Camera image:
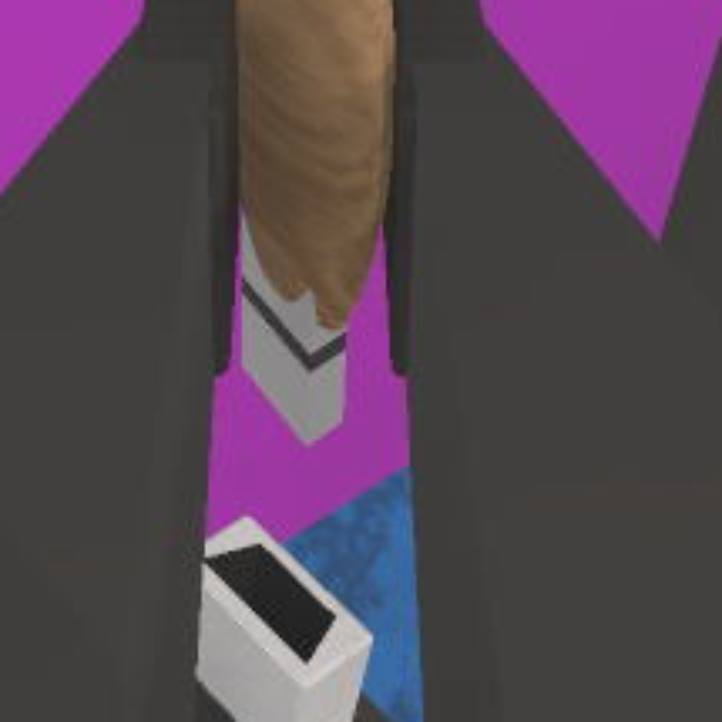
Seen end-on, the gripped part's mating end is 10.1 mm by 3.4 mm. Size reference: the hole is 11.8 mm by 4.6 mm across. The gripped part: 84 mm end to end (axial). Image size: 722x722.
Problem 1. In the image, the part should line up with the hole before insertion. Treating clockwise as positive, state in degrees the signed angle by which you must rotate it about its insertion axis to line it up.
-15.9°
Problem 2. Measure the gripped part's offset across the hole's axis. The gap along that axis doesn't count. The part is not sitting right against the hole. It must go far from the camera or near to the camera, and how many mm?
Near to the camera, by 2.2 mm.
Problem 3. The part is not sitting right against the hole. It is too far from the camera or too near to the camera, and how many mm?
Too far from the camera, by 2.2 mm.
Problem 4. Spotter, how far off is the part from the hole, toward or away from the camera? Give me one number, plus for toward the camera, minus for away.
-2.2 mm
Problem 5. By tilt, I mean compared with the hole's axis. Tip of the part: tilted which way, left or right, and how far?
7.2° to the right
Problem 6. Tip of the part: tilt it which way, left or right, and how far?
7.2° to the left
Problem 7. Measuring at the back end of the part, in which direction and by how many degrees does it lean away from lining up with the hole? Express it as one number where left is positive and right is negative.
+7.2°
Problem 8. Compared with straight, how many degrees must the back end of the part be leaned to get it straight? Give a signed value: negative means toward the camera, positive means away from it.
-7.5°
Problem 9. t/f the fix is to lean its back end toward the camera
true
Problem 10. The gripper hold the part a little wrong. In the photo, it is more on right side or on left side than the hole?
Left side
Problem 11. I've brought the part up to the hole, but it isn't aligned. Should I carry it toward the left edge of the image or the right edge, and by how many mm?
The right edge, 1.3 mm
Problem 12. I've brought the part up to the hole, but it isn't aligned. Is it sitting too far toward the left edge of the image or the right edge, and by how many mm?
The left edge, 1.3 mm
